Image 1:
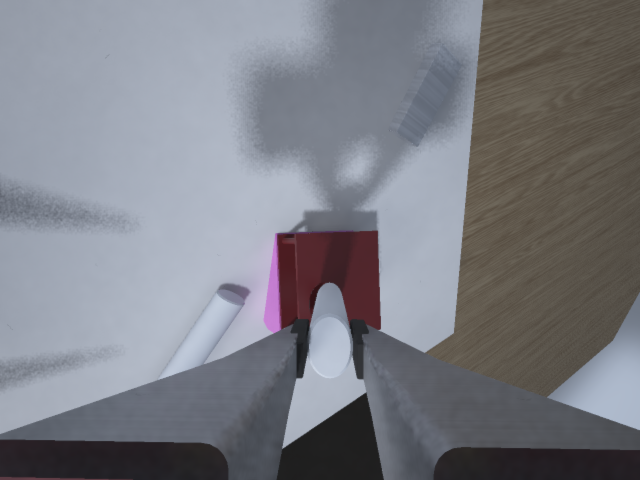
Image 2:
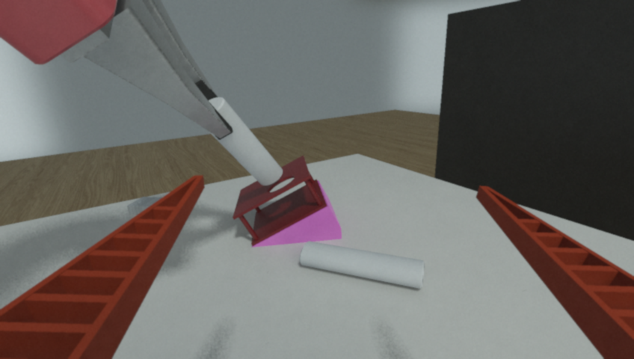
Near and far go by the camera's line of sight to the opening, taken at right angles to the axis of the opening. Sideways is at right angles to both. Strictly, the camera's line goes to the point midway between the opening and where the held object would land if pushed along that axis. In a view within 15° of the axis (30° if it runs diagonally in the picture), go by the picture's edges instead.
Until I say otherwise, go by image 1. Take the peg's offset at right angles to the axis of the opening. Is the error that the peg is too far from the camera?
No

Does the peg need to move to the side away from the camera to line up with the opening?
Yes

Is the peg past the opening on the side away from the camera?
No

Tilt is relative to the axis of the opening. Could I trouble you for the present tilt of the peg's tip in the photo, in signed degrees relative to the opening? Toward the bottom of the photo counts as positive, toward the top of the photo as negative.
-10°

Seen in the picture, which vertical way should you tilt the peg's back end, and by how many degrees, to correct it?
Up, 10°

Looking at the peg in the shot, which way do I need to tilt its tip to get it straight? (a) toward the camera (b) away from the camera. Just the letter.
a

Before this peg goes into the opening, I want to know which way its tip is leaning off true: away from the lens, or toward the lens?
Away from the lens

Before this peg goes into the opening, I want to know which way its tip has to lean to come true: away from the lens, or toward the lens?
Toward the lens

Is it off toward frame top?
Yes
